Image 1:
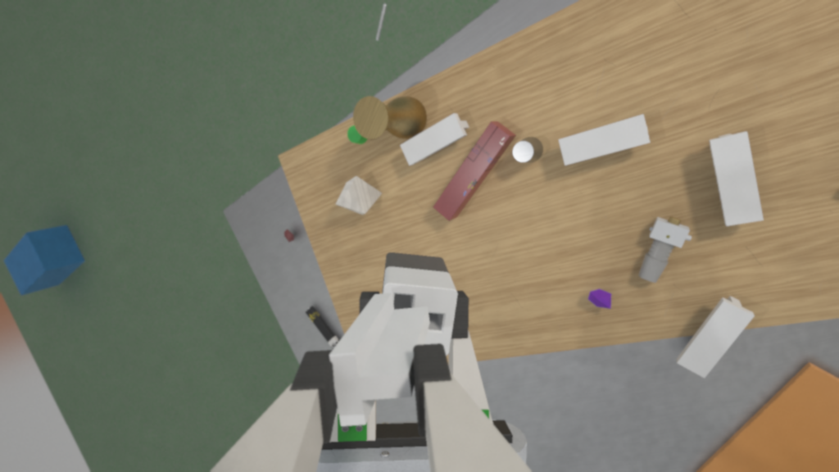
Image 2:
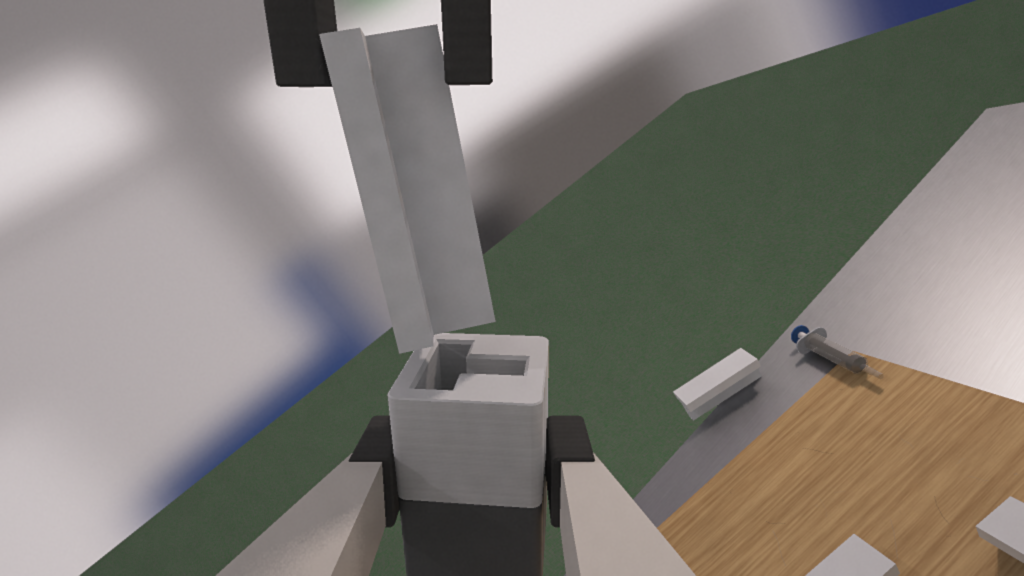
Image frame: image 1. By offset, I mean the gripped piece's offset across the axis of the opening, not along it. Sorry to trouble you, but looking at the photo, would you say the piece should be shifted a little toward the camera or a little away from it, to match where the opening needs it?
away
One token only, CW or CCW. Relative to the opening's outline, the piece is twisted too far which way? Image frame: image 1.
CCW
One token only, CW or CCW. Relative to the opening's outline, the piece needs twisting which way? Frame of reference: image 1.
CW
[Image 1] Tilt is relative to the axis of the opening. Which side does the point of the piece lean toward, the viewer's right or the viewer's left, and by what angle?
The viewer's right, 9°
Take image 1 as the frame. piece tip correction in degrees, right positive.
-9
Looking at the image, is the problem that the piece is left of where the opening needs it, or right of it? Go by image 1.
It's left of it.
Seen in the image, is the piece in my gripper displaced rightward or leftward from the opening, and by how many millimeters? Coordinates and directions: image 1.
Leftward, 7 mm
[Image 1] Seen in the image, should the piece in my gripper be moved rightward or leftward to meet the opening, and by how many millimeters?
Rightward, 7 mm
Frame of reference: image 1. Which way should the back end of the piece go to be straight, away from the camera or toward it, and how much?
Away from the camera, 5 degrees.
